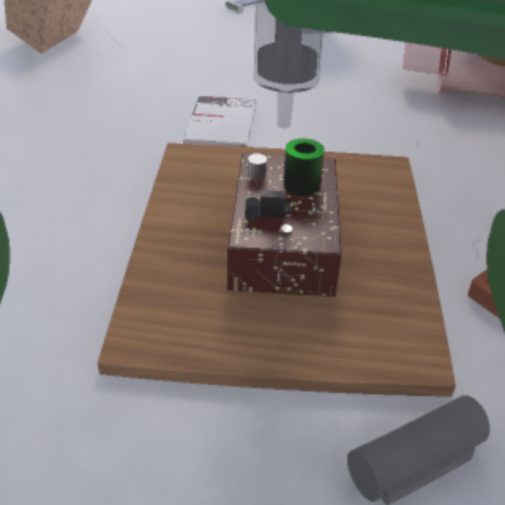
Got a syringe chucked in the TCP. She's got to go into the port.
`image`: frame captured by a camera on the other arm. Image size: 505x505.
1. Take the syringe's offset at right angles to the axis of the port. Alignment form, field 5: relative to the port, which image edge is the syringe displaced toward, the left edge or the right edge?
Left edge

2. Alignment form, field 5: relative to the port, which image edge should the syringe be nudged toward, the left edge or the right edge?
Right edge

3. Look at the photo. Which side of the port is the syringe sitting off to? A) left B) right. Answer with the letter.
A
